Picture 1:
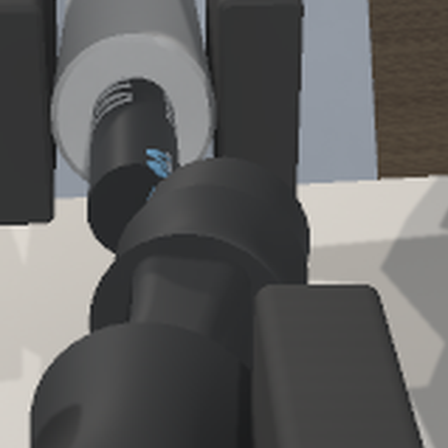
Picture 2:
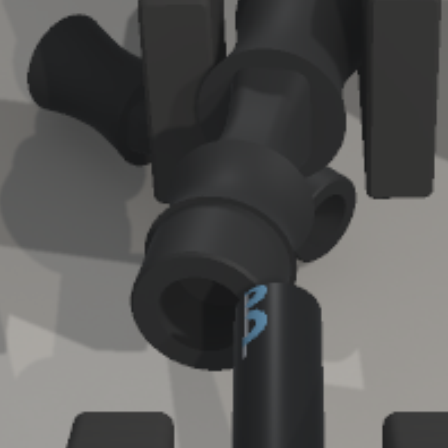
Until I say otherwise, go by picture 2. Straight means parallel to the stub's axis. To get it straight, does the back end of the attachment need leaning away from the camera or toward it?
Toward the camera
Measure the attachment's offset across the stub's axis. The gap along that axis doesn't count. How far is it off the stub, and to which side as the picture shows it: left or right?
6.8 mm to the left
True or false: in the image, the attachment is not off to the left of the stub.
False
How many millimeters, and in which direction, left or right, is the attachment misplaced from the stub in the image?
6.8 mm, left
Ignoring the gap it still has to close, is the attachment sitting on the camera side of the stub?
No
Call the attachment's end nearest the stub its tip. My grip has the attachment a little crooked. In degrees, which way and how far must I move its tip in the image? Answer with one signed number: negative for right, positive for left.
-11°
